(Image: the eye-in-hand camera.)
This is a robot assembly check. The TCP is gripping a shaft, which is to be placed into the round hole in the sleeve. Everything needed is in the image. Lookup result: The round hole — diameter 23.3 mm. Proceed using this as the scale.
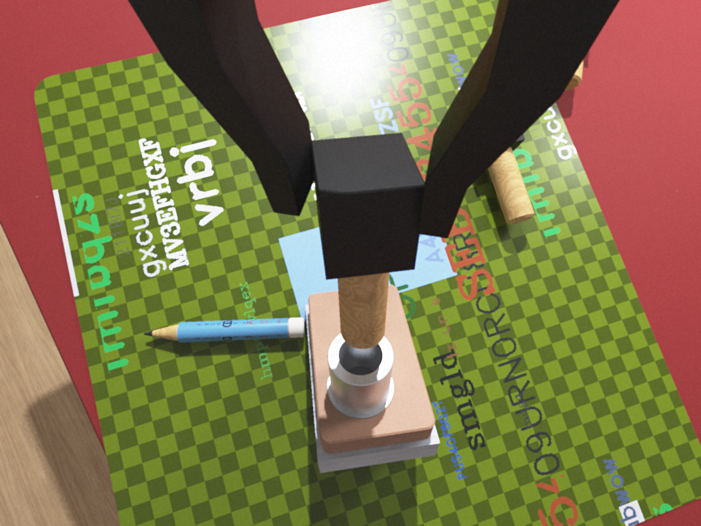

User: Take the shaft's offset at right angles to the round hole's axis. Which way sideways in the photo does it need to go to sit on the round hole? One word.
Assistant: left
